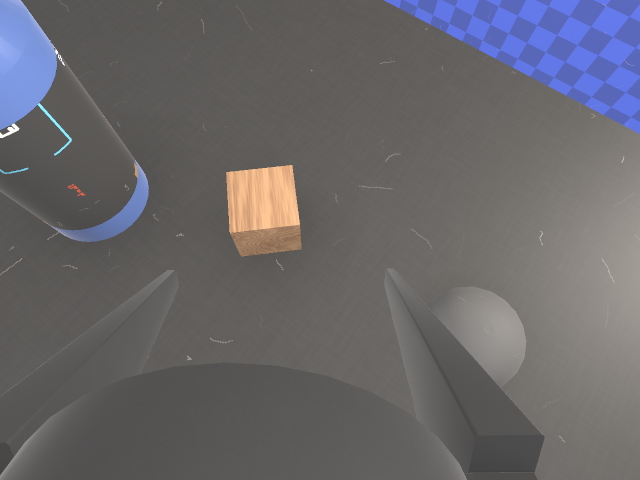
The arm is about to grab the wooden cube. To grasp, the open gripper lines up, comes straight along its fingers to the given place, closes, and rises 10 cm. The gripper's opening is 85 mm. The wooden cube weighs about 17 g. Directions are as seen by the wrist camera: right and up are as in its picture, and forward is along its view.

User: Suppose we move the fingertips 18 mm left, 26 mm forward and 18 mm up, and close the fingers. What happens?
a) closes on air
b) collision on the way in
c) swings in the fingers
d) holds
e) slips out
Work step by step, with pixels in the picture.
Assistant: Open fingertips: (157, 234) and (338, 233)
Their height above the table: 15 mm
Way in: clear.
The fingers overlap it by 12 mm from their tips.
Width at the pads: 30 mm
Once gripped, the pads press on it head-on.
Weight: about 17 g
Center of mass: (265, 212)
The pads can hold that.
Answer: d
